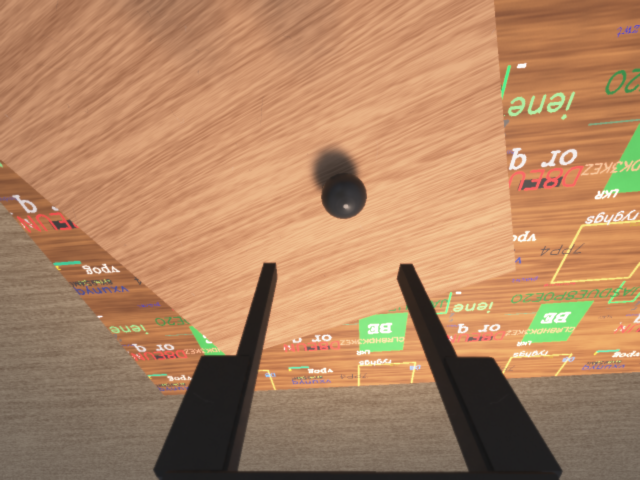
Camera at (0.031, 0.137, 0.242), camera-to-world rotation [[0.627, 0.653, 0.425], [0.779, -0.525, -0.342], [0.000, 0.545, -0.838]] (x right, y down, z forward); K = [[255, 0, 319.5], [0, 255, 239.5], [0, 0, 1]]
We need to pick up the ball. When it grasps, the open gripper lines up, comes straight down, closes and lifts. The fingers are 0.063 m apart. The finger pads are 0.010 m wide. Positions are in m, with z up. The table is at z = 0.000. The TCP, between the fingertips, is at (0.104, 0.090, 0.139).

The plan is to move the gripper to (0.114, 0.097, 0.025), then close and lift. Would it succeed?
Yes.

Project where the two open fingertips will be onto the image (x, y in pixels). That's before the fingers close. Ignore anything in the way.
(308, 191) and (378, 192)

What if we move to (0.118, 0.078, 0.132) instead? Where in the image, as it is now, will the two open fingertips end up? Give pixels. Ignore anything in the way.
(280, 286) and (388, 287)

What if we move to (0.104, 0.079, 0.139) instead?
(261, 280) and (378, 281)

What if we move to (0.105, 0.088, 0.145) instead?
(274, 280) and (398, 281)

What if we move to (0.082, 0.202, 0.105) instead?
(434, 71) and (574, 73)
